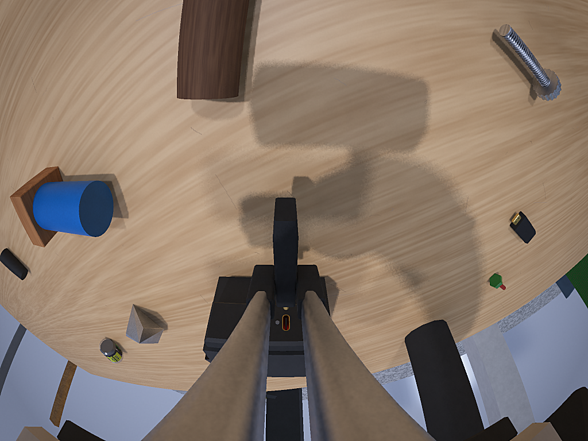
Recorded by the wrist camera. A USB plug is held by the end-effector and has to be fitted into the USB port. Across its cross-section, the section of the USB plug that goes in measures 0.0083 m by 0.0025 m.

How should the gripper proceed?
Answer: It's lined up and straight, so push it straight in.
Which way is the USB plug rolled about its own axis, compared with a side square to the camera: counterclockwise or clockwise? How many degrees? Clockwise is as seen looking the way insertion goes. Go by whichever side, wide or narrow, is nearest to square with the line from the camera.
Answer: 0.0°
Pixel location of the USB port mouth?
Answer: [286, 322]
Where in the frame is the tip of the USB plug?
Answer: [285, 302]
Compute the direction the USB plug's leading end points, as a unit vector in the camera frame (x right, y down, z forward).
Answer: [-0.01, 0.80, 0.60]
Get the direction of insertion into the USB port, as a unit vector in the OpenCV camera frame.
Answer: [-0.01, 0.80, 0.60]
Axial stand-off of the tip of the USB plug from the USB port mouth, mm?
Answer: 18.7 mm
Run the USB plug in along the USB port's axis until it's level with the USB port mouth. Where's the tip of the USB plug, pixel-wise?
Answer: [286, 322]
